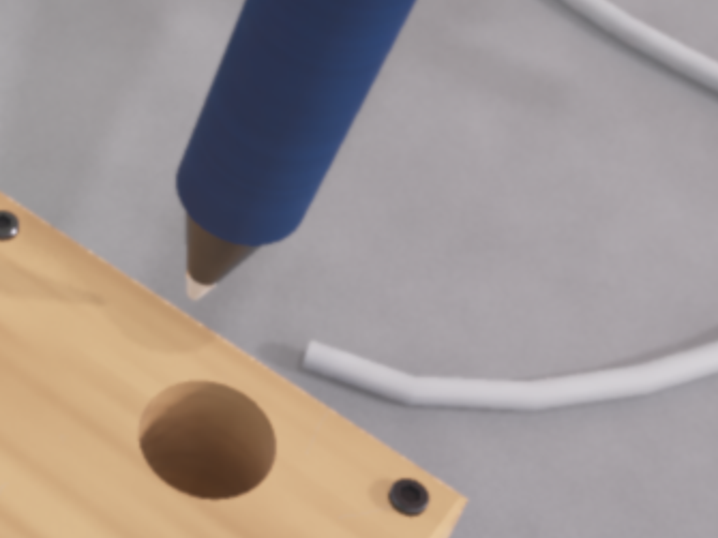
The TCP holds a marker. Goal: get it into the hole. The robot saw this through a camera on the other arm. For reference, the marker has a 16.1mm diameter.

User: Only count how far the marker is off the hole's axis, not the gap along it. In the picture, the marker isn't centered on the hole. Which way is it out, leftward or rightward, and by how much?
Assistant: Leftward, 5.9 mm

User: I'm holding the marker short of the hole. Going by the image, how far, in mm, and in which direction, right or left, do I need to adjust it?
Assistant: 5.9 mm, right

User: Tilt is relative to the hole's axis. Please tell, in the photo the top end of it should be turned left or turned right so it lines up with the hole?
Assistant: left

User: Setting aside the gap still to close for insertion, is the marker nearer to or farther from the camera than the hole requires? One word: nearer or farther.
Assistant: farther

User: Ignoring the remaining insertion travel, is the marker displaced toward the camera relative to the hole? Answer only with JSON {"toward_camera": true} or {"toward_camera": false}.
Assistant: {"toward_camera": false}

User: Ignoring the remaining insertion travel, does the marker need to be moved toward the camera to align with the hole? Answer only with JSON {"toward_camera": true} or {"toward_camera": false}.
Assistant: {"toward_camera": true}
